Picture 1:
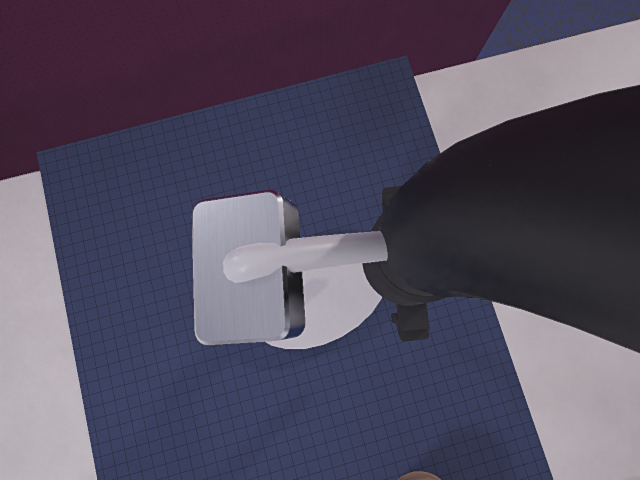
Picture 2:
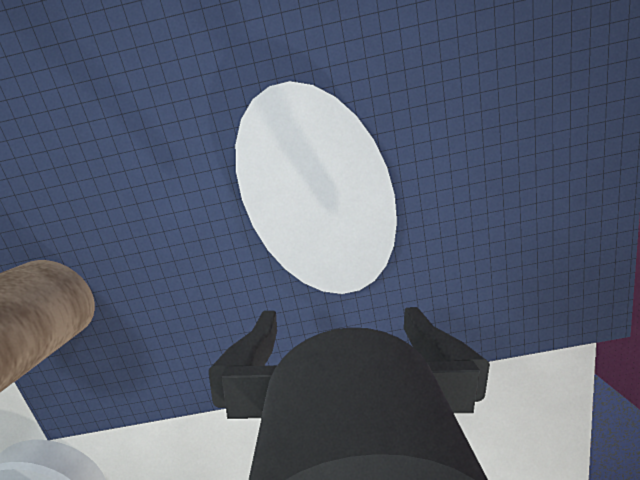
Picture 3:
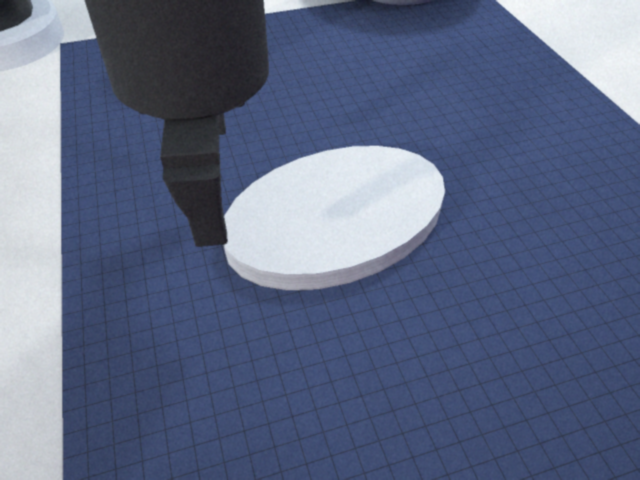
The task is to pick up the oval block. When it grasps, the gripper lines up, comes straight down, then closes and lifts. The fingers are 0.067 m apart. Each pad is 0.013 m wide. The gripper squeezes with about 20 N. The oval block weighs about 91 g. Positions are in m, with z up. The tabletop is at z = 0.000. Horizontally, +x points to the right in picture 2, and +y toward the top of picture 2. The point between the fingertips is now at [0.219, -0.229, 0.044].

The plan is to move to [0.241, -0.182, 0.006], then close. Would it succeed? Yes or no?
No

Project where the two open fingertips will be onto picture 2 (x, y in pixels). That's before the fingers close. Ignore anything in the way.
[317, 218] and [428, 215]

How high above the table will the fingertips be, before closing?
0.006 m

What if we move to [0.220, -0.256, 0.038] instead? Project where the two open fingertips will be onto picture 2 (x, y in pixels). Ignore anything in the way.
[280, 358] and [398, 355]

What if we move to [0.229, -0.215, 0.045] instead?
[295, 297] and [425, 294]
